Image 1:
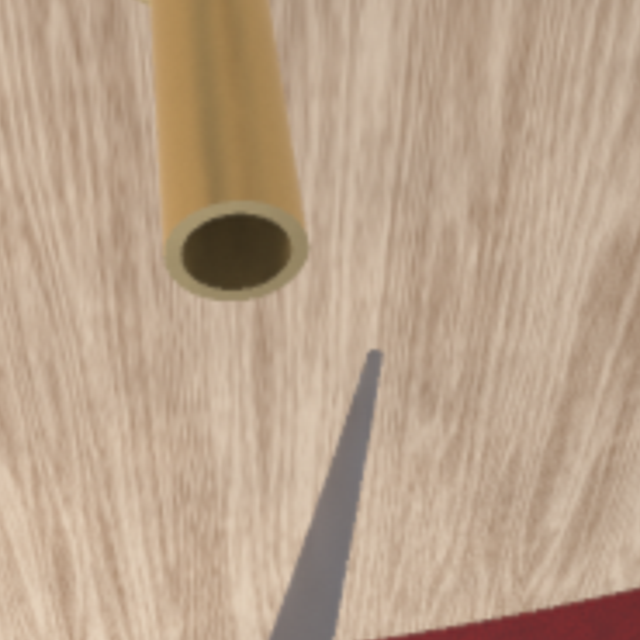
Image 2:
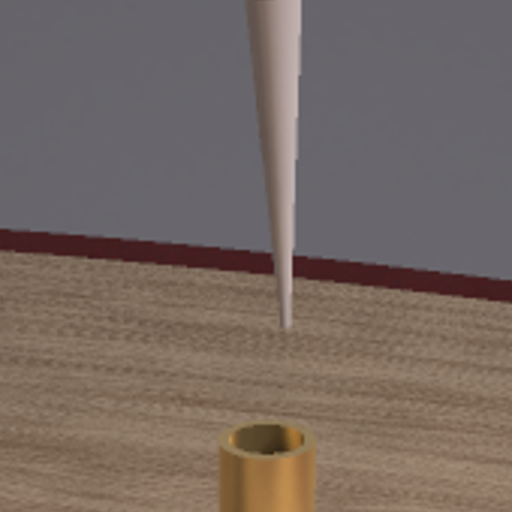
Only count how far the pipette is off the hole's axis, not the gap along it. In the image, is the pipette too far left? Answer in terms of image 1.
No
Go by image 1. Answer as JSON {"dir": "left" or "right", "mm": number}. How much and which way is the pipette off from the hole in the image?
{"dir": "right", "mm": 9.8}
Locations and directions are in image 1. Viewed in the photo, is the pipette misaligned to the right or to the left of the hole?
Right
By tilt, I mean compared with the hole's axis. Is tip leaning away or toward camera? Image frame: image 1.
away
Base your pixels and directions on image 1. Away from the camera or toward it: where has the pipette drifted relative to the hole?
Away from it
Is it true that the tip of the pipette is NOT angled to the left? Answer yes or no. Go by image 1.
yes
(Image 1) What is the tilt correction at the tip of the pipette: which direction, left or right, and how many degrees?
Left, 18°
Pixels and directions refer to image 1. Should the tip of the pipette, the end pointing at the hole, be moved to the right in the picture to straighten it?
No
